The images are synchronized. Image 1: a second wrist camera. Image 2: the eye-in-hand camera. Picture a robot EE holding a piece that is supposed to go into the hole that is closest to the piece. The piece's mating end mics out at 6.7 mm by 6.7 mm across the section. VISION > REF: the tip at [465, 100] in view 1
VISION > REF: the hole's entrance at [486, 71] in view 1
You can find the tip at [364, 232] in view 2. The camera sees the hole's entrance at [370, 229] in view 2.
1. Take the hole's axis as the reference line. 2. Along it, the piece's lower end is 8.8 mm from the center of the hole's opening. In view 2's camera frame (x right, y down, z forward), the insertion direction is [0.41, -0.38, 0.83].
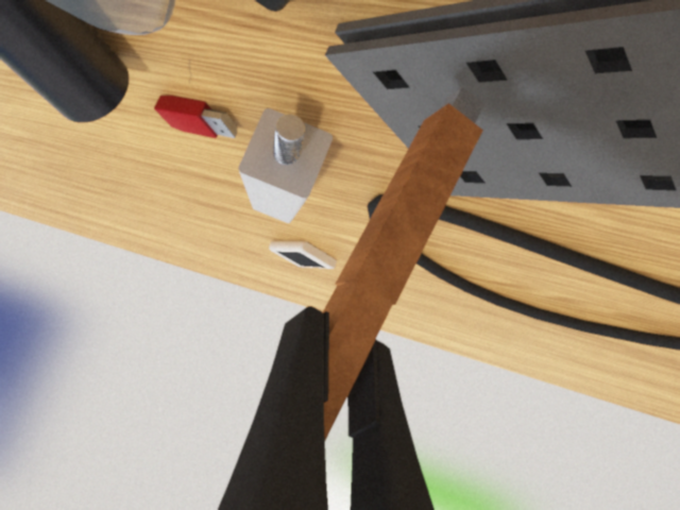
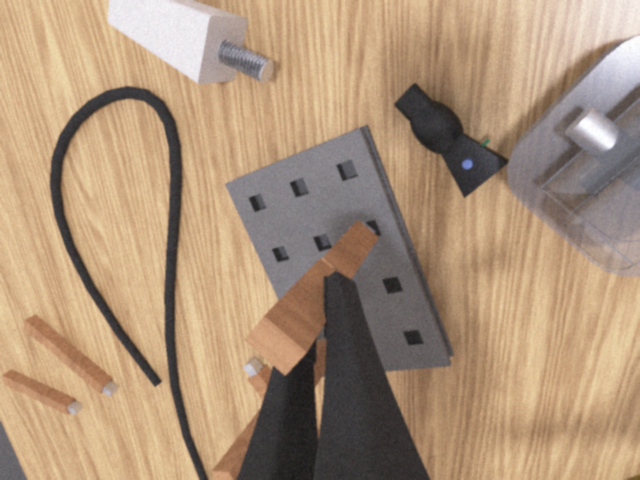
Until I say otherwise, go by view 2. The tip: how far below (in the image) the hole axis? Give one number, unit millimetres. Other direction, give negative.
-2.3
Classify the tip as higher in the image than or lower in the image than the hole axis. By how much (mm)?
higher, 2.3 mm
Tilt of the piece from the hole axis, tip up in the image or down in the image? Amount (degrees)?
down, 6 deg
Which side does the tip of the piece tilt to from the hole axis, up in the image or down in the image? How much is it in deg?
down, 6 deg
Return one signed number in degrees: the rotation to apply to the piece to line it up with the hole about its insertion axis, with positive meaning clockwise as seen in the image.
31
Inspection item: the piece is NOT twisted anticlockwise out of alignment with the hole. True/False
False
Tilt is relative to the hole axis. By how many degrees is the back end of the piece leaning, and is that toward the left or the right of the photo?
6°, toward the right.
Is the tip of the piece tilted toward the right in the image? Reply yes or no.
no
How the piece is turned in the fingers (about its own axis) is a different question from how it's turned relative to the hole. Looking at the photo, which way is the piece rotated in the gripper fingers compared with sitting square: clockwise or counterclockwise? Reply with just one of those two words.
counterclockwise
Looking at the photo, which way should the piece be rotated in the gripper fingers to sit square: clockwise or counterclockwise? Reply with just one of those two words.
clockwise
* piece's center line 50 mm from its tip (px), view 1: [370, 282]
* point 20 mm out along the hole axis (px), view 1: [460, 144]
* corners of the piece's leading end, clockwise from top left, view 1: [446, 97], [462, 85], [485, 103], [468, 114]
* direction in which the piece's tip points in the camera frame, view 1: [0.46, -0.83, 0.31]
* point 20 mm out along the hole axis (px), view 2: [354, 247]
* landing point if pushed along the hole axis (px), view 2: [371, 224]
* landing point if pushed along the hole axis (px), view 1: [477, 68]
